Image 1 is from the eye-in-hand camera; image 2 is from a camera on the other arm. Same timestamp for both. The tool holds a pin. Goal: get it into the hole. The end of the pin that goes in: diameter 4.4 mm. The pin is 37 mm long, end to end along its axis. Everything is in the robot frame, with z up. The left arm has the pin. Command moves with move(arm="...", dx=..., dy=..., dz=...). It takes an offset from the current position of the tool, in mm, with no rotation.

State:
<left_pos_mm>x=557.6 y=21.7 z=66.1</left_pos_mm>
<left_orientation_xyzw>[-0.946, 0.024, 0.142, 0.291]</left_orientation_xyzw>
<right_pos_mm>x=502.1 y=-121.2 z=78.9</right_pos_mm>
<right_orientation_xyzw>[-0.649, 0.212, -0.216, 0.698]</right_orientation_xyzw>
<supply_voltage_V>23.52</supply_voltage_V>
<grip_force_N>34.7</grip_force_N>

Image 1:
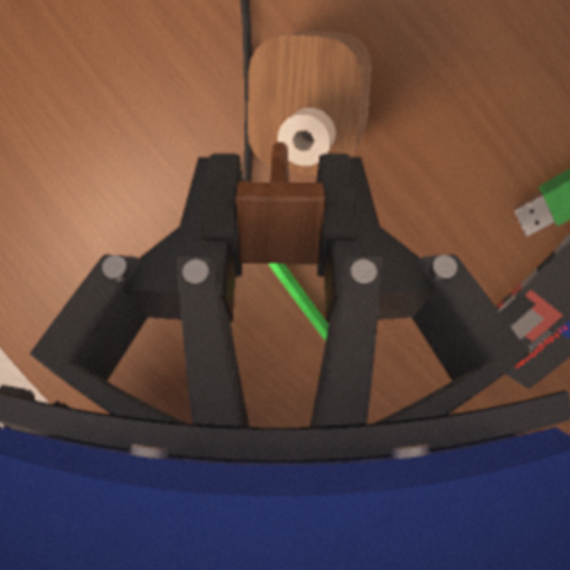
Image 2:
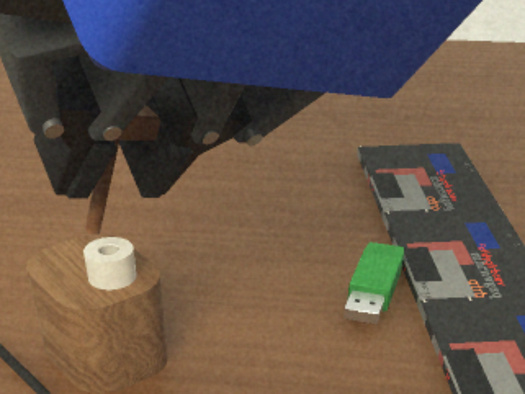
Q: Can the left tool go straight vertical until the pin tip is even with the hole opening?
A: move(arm="left", dx=0.0, dy=0.0, dz=-7.8)
